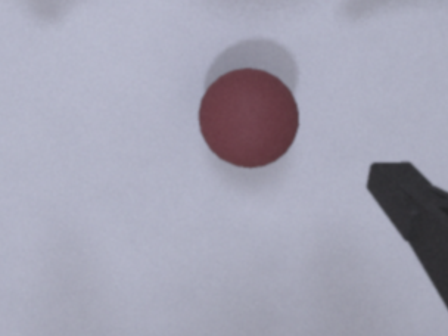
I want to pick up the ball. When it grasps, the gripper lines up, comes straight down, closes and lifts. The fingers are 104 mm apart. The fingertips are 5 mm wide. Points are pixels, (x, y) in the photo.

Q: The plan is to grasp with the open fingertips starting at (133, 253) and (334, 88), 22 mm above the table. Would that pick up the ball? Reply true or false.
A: false
